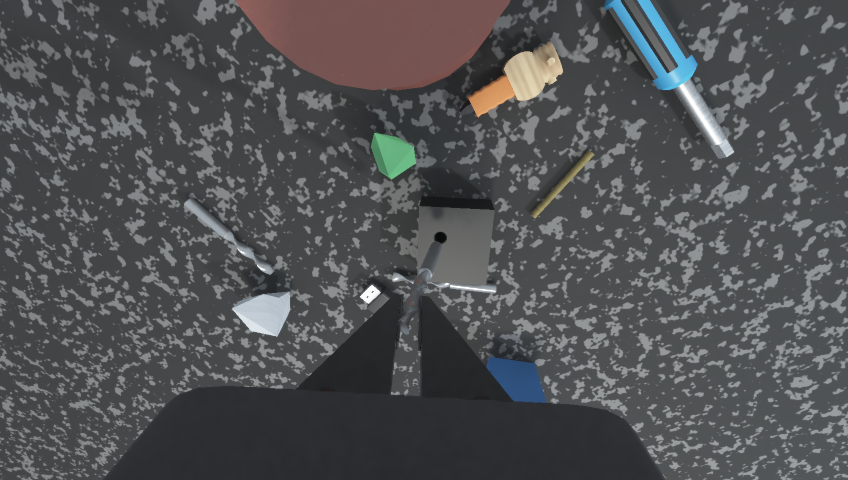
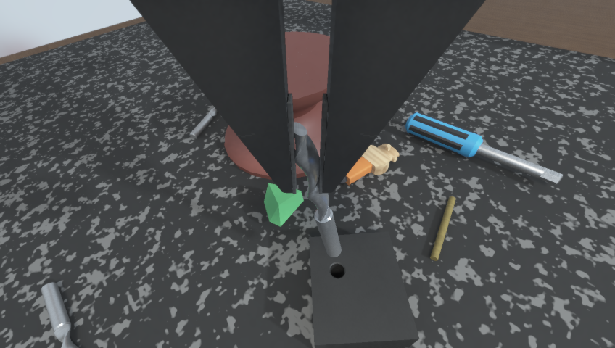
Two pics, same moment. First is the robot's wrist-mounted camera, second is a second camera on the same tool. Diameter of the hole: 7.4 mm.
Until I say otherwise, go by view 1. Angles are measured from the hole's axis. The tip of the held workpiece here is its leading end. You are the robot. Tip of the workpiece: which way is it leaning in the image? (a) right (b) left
a
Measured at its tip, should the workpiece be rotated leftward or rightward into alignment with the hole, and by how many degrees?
Leftward, 7°
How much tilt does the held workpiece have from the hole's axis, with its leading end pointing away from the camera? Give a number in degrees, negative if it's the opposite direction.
-2
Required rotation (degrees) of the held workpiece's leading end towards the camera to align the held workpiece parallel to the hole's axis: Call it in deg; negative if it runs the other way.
-2
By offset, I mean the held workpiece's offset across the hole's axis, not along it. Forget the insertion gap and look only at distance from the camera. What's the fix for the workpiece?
Move it away from the camera.
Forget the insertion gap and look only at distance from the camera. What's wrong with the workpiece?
Too close to the camera.
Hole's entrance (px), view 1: (440, 237)
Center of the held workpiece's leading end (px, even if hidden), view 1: (436, 246)
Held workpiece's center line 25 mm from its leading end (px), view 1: (428, 267)
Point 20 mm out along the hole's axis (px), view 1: (439, 251)
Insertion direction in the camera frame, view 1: [0.07, -0.39, 0.92]
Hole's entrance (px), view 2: (337, 270)
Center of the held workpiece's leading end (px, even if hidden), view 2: (334, 250)
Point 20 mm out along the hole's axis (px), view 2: (338, 252)
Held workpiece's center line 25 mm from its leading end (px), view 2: (326, 224)
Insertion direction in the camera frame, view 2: [0.07, 0.67, 0.74]
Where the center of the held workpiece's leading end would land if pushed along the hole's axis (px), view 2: (333, 266)
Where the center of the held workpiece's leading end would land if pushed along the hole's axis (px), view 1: (437, 234)
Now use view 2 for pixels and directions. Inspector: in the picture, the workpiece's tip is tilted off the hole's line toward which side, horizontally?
Right
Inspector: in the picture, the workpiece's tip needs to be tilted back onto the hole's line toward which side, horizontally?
Left
